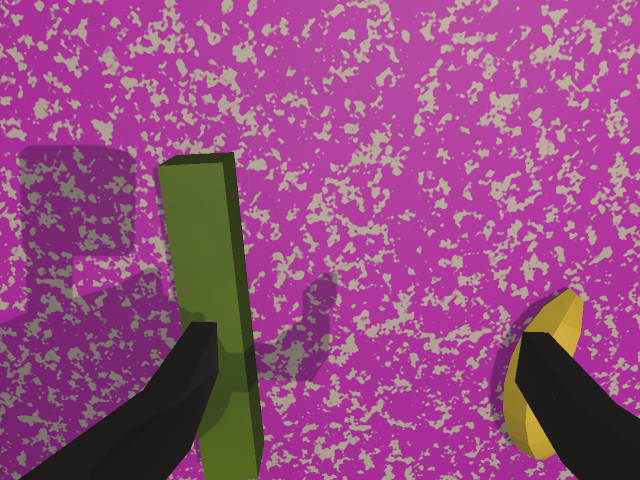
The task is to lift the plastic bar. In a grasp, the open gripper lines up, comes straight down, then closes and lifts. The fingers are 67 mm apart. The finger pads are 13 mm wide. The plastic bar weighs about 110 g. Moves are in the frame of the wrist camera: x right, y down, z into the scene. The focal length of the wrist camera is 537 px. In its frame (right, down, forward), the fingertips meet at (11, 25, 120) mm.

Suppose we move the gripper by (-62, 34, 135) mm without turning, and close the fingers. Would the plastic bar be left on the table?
No

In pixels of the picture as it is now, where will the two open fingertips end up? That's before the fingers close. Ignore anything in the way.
(141, 363) and (282, 367)

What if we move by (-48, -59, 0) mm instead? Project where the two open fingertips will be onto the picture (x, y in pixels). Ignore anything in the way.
(2, 82) and (302, 90)

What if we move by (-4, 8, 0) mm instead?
(201, 385) and (501, 394)
